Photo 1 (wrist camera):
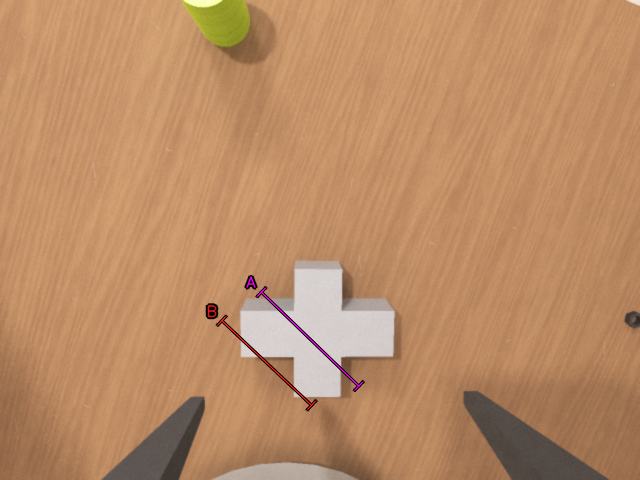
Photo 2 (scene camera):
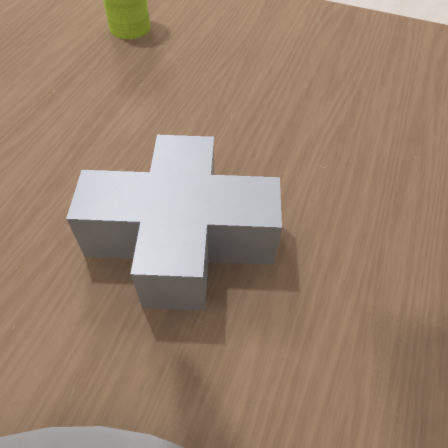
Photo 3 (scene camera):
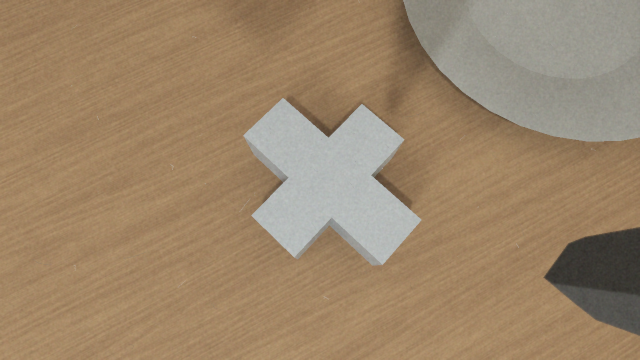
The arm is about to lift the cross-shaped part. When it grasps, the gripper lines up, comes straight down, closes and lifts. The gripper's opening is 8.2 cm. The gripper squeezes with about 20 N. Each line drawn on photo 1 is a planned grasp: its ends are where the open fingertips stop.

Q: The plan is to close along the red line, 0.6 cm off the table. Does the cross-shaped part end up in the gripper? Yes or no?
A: No
